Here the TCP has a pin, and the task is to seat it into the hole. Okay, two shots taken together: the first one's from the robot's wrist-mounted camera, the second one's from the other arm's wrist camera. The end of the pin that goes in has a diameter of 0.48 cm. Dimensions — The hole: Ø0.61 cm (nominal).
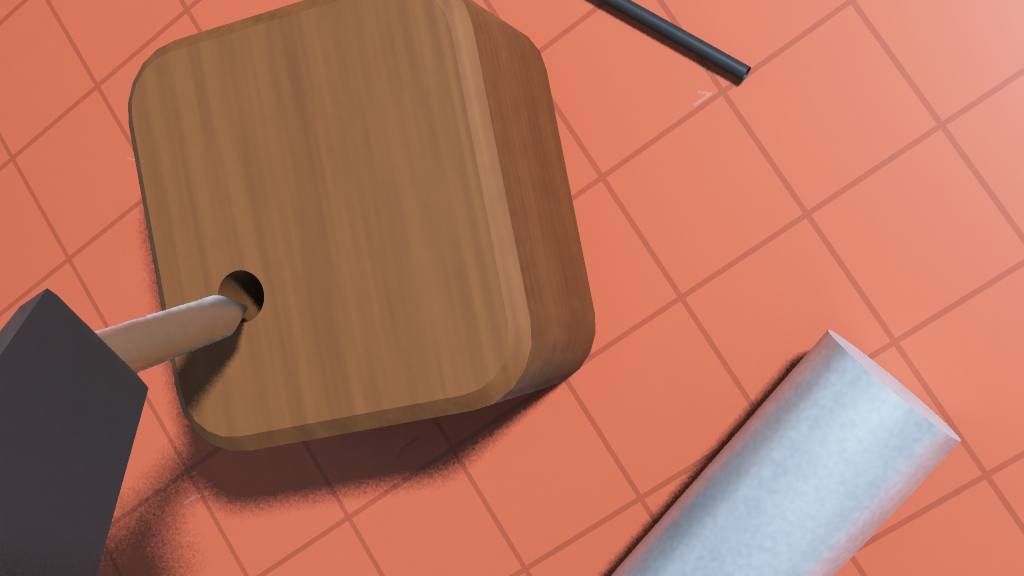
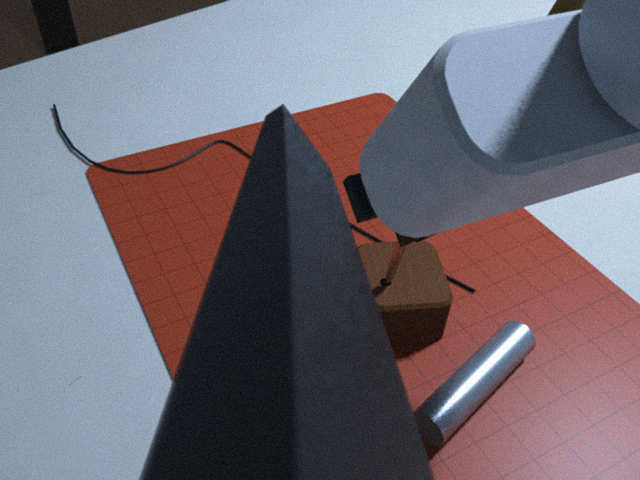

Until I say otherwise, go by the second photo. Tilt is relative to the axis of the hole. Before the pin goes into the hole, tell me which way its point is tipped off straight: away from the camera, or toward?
Away

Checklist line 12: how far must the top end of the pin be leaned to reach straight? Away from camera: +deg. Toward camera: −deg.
6°

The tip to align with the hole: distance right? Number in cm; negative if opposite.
-0.07

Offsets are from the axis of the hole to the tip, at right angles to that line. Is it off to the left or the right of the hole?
right

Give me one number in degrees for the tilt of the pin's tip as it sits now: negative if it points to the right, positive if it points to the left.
+8°

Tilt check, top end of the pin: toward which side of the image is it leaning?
Right

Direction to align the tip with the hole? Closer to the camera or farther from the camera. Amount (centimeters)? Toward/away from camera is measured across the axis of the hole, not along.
Farther, 0.12 cm
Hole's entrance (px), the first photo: (240, 296)
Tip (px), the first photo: (244, 307)
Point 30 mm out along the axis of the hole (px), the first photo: (67, 302)
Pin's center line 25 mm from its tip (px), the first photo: (137, 345)
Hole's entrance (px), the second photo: (385, 282)
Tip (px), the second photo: (386, 283)
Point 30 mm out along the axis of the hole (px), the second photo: (391, 238)
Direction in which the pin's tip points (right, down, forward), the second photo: [-0.14, 0.64, 0.76]
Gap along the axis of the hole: 0.02 cm
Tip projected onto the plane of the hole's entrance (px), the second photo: (386, 283)
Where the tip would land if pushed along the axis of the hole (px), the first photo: (245, 307)

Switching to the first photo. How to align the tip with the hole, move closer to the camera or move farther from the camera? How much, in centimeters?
Farther, 0.06 cm
